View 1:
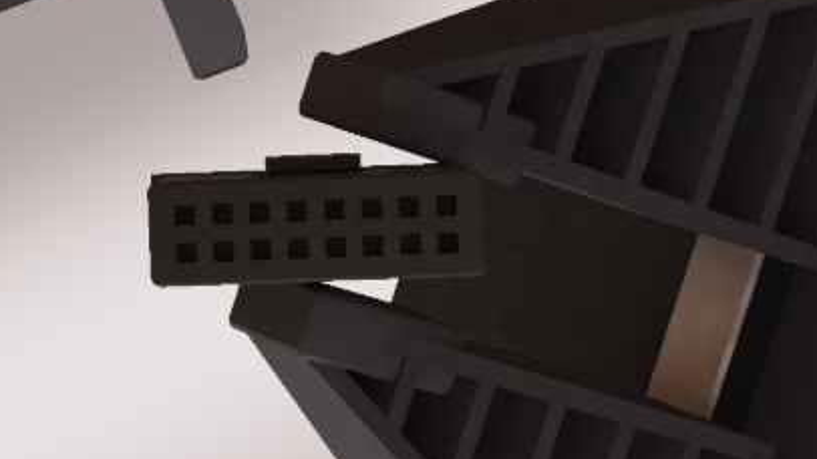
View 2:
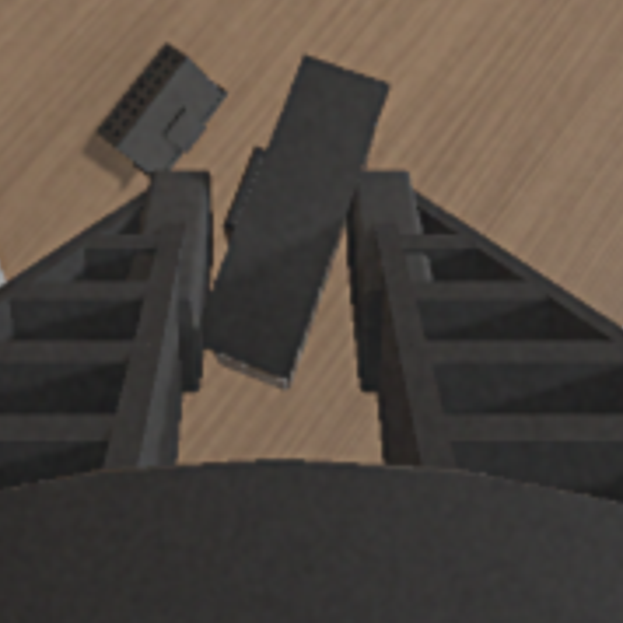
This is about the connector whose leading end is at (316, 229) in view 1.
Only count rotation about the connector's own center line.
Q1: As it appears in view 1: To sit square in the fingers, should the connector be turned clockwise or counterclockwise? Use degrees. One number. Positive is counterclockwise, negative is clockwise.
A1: -21
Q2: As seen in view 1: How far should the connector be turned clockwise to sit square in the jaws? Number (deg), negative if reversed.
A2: 21
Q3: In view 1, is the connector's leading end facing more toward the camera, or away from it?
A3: Toward
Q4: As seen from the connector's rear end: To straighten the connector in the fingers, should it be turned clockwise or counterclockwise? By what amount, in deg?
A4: Counterclockwise, 21 degrees
